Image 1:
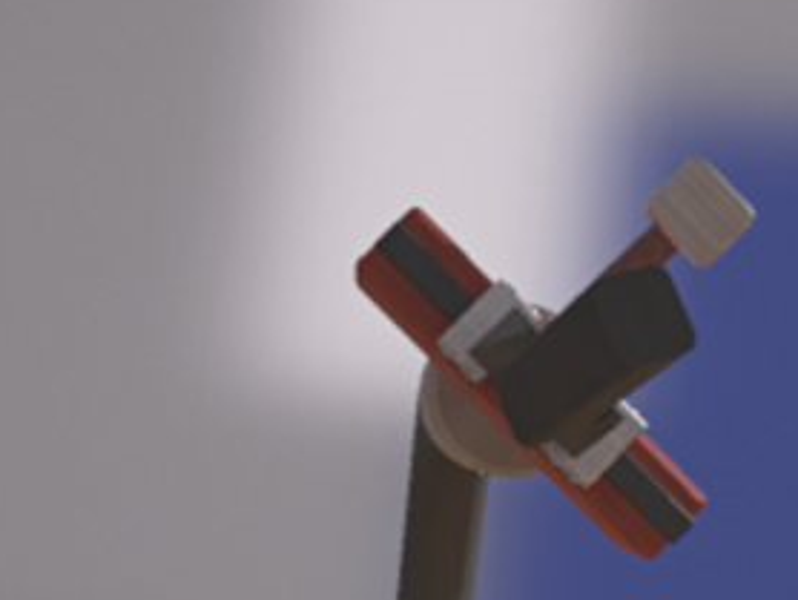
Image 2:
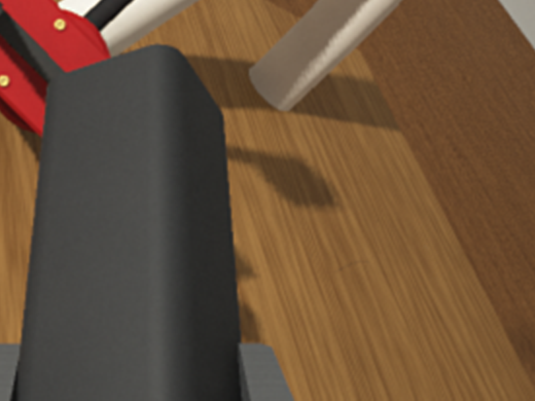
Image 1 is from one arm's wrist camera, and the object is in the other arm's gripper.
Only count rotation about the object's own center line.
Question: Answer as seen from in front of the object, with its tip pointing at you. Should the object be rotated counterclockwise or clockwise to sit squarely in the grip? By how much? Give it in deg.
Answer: counterclockwise, 26.3 deg
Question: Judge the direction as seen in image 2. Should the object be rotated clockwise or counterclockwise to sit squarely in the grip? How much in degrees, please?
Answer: clockwise, 26.3 deg
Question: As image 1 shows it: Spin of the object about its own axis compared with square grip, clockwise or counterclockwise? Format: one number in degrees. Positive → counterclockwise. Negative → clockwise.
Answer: -26.3
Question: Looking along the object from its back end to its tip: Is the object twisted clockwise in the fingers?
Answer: no
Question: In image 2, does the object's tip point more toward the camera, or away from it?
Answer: away
